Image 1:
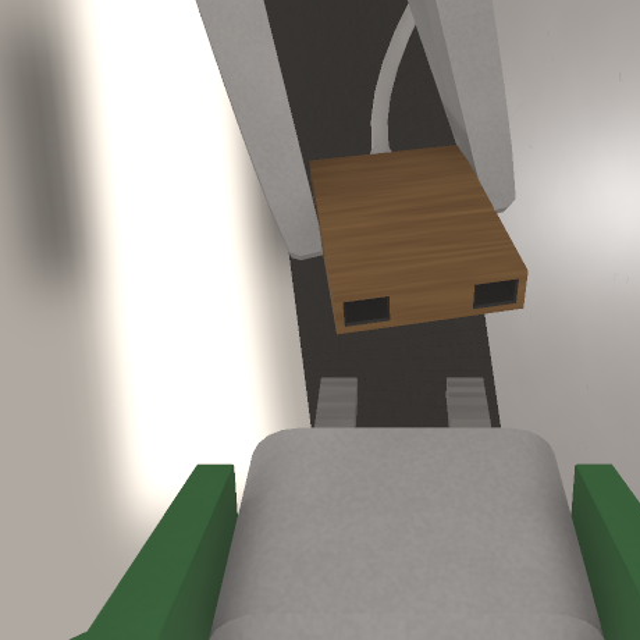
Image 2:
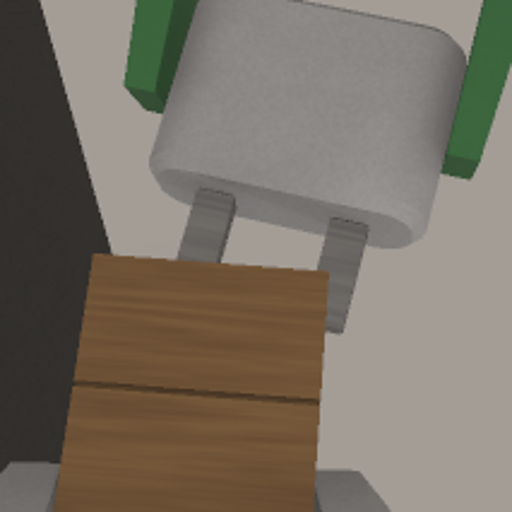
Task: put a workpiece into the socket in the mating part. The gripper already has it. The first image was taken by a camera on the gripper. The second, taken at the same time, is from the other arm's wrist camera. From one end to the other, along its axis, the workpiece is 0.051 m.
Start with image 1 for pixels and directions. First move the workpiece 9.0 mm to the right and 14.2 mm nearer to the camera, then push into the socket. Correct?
Not yet. Tilt the workpiece's tail end 8.3° to the right and 9.0° further from the camera, pivoting on its tip. Then make that move, and slide it straight in.
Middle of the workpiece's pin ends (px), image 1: (401, 384)
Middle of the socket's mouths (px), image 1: (432, 302)
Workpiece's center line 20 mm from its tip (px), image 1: (403, 470)
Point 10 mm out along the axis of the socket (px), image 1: (446, 343)
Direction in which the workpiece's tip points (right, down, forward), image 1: [0.00, -0.54, 0.84]
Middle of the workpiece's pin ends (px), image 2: (255, 311)
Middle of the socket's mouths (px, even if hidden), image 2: (212, 276)
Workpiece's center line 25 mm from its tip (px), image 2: (294, 169)
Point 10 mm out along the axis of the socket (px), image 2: (219, 215)
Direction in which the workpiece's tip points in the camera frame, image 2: [-0.25, 0.95, -0.19]
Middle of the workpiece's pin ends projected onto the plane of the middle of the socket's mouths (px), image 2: (253, 327)
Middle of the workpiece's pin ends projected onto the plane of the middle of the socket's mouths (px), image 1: (399, 373)
